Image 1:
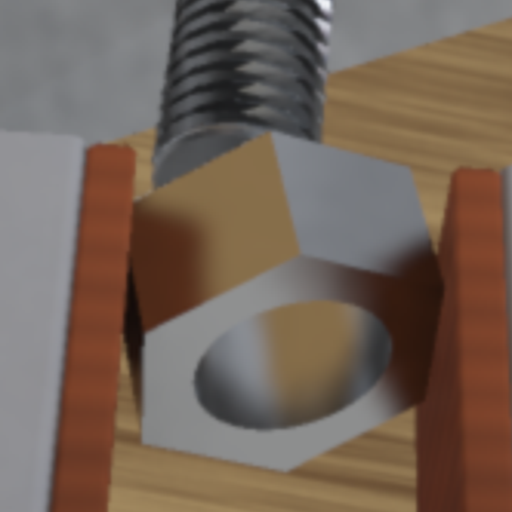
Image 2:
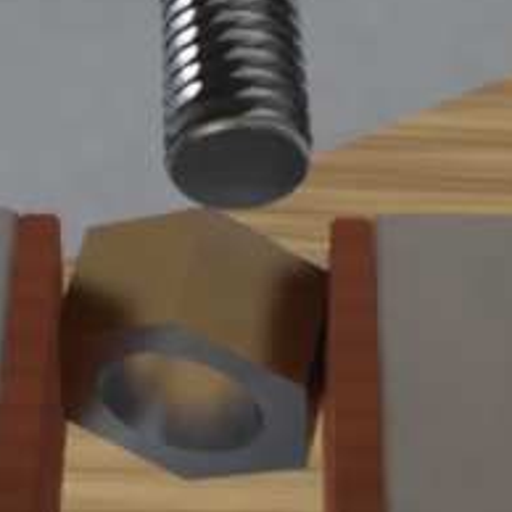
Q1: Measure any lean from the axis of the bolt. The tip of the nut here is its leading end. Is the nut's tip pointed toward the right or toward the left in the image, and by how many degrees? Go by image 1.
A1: Toward the left, 16°

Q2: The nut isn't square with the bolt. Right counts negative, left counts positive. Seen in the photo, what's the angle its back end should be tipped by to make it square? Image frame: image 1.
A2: 16°

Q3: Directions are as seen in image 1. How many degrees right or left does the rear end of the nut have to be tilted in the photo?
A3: 16° left.

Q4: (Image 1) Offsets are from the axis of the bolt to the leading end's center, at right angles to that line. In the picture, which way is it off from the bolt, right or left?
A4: right

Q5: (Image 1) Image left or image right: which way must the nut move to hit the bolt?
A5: Image left

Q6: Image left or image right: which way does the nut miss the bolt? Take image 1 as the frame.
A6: Image right

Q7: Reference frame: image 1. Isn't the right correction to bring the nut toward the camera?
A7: No

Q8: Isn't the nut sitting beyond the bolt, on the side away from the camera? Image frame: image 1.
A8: No
